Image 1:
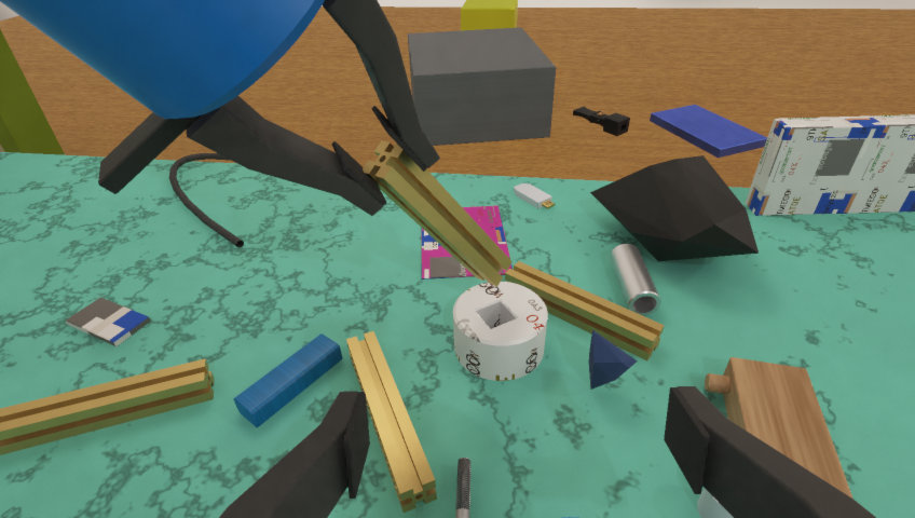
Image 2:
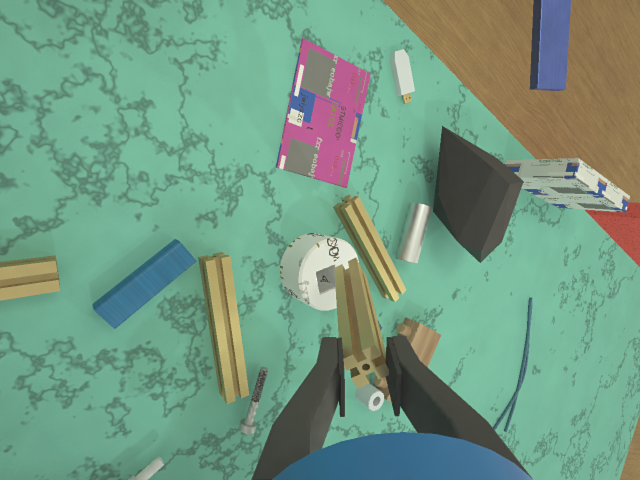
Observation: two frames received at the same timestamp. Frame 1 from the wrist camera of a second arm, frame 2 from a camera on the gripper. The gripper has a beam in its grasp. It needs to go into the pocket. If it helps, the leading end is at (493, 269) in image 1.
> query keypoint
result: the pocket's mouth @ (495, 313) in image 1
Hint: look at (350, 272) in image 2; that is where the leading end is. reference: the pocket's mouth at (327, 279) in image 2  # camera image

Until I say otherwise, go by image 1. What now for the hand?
Swing the beam's tail end 27° right and 22° to the far side, pivoting on its leading end. Turn it 19° clockwise, as seen from its tail end. Move the beam 1.5 mm right and 9.1 mm to the near side. Then slide it straight in.
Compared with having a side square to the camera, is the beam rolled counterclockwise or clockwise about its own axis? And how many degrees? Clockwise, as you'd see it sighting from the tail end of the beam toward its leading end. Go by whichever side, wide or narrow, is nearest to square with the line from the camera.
Counterclockwise, 18°
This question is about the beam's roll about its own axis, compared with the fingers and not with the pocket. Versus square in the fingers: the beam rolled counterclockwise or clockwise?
Counterclockwise
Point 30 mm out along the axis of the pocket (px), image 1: (496, 268)
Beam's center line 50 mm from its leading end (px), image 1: (442, 218)
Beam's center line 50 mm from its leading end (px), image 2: (357, 312)
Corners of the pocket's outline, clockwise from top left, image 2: (316, 272), (335, 264), (338, 285), (320, 293)
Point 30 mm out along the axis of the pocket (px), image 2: (355, 290)
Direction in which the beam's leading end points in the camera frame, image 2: [0.01, -0.32, 0.95]
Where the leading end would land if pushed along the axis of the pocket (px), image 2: (330, 265)
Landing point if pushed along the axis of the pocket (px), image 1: (493, 302)
